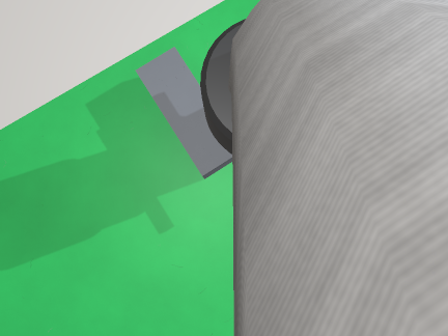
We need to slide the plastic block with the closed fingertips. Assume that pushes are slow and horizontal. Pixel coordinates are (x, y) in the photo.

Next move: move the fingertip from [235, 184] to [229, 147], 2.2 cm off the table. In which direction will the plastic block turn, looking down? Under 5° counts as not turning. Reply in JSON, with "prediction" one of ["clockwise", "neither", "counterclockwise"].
{"prediction": "counterclockwise"}
